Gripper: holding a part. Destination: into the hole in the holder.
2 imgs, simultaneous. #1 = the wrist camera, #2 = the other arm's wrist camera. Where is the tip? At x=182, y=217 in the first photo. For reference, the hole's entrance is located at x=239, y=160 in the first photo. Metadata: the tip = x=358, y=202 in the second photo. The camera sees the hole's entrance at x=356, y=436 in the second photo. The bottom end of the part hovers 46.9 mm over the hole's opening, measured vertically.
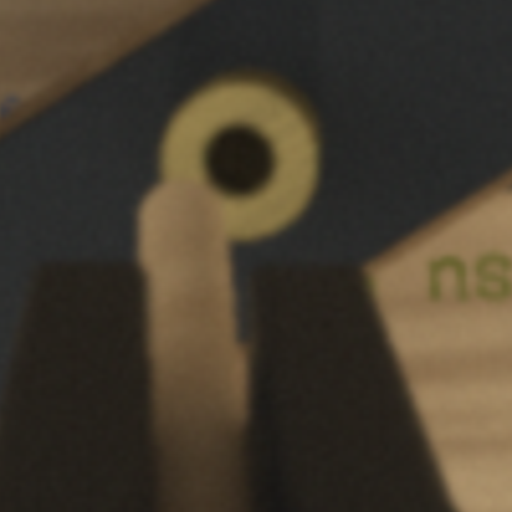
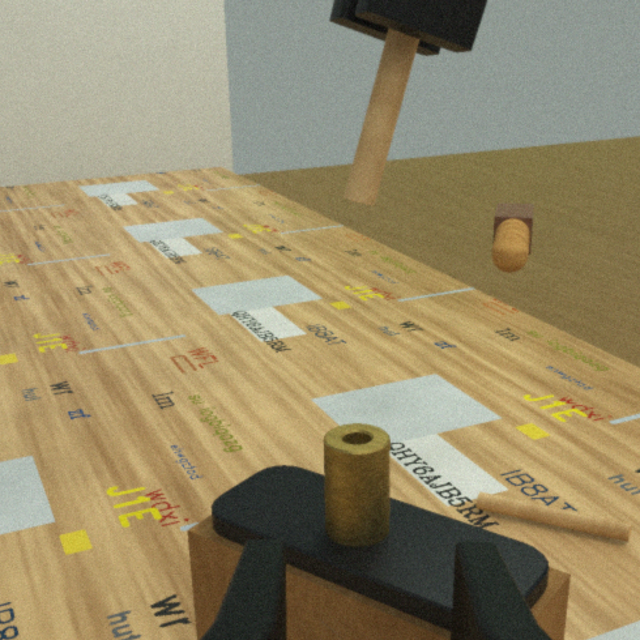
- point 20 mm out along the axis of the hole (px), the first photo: x=227, y=182
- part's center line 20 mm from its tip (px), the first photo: x=191, y=364
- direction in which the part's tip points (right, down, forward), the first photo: [0.00, -0.28, 0.96]
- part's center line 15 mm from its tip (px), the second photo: x=381, y=116
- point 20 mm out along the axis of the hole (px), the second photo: x=356, y=342
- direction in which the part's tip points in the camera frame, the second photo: [-0.26, 0.95, 0.18]
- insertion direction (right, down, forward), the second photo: [0.01, 0.92, 0.39]
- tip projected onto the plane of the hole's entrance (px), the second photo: x=359, y=440
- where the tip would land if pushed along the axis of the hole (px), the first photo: x=218, y=159
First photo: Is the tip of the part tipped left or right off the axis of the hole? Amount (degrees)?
left, 5 degrees
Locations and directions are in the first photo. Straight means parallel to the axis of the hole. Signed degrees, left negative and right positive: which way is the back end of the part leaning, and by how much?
+5°
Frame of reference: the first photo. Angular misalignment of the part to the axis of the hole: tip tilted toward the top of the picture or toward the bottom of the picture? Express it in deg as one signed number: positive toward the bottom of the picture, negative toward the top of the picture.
-19
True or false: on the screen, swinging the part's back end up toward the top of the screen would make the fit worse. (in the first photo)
False
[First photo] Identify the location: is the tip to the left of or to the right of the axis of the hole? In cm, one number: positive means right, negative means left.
-0.17
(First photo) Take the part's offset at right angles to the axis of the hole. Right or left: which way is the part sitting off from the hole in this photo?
left
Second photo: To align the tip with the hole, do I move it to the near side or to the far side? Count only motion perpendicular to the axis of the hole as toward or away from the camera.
far side
